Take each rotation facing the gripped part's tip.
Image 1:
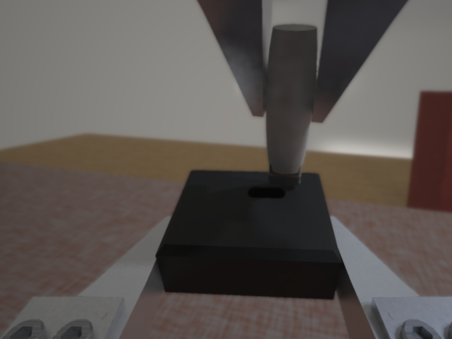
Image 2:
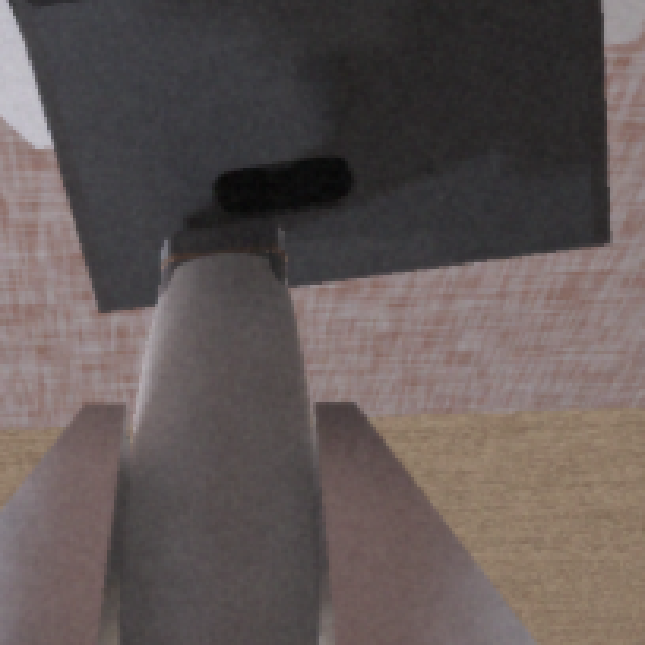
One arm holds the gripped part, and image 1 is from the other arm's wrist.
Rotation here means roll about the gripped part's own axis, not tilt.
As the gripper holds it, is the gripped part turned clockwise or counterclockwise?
clockwise
